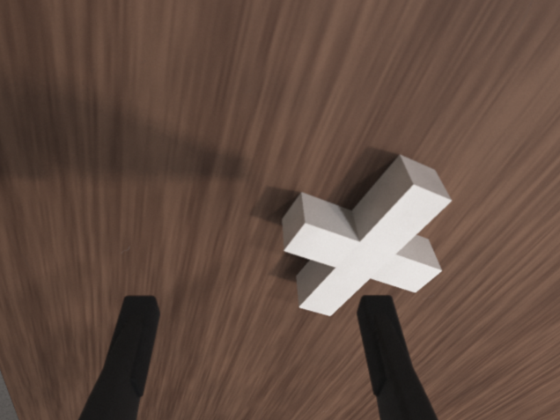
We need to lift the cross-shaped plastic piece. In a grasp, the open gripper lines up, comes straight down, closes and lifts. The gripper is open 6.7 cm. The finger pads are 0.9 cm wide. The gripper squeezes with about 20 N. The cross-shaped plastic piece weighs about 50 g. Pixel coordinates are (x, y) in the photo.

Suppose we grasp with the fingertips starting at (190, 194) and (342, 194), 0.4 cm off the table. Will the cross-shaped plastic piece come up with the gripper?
No.
